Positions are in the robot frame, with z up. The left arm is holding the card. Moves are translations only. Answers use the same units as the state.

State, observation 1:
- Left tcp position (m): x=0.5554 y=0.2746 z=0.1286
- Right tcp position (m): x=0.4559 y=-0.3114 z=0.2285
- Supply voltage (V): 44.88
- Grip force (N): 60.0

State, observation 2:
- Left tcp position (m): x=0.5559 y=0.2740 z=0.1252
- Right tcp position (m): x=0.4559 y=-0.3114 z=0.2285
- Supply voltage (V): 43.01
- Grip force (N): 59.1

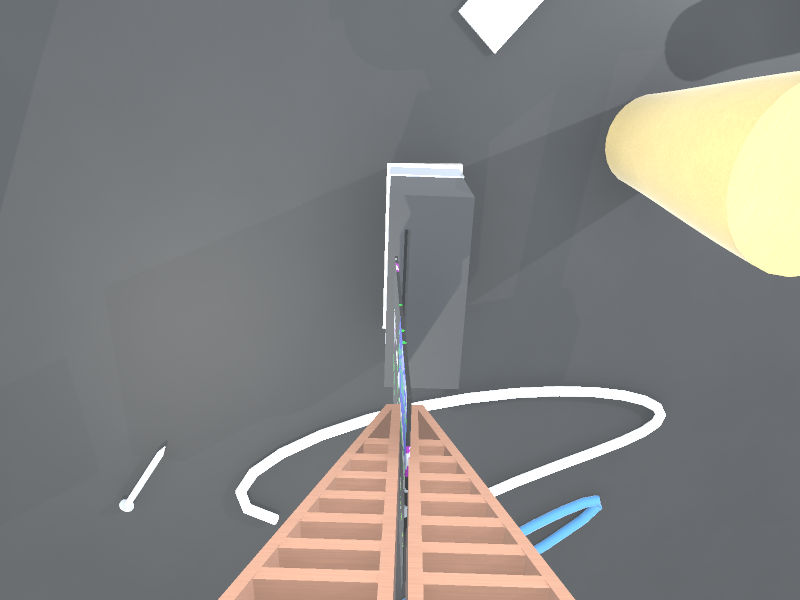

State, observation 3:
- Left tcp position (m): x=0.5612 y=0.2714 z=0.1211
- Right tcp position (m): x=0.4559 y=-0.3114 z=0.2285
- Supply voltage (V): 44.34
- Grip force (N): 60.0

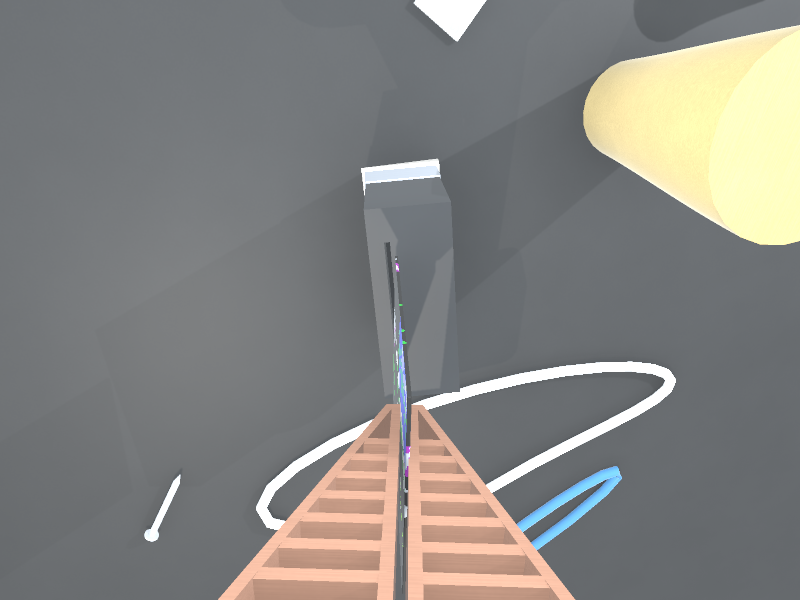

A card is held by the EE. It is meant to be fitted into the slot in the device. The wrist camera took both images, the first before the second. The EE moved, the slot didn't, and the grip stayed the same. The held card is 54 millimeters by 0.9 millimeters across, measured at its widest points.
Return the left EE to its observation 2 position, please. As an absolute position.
x=0.5559 y=0.2740 z=0.1252
